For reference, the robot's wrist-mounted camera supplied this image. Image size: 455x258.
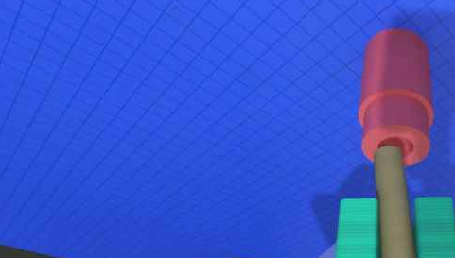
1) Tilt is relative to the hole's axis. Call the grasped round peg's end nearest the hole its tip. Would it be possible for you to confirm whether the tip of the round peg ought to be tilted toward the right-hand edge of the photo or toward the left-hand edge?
It ought to be tilted toward the right-hand edge.
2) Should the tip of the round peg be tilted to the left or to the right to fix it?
The tip should be tilted to the right.
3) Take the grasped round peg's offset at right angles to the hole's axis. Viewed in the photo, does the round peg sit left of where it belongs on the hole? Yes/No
Yes
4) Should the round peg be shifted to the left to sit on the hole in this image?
No
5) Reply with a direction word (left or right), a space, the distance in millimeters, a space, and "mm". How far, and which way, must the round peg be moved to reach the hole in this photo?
right 3 mm
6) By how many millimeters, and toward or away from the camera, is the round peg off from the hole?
2 mm toward the camera.
